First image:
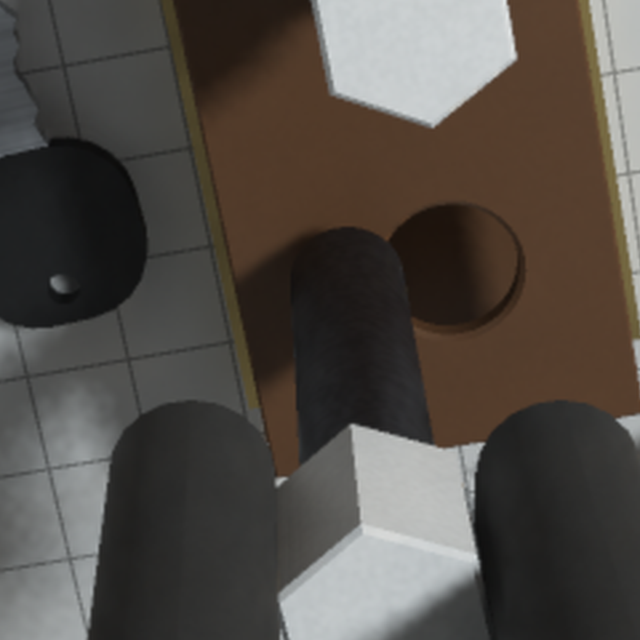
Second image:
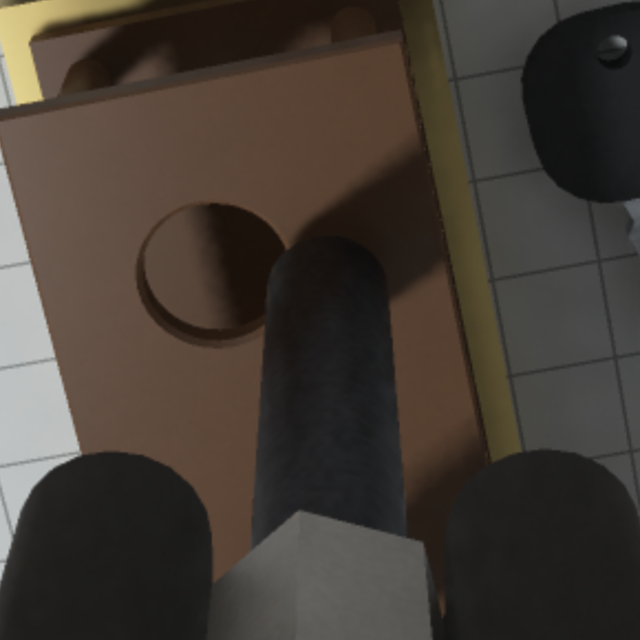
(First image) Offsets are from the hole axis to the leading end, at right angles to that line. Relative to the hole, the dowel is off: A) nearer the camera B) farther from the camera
A
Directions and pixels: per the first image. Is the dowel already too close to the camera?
Yes
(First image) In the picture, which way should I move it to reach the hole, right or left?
right
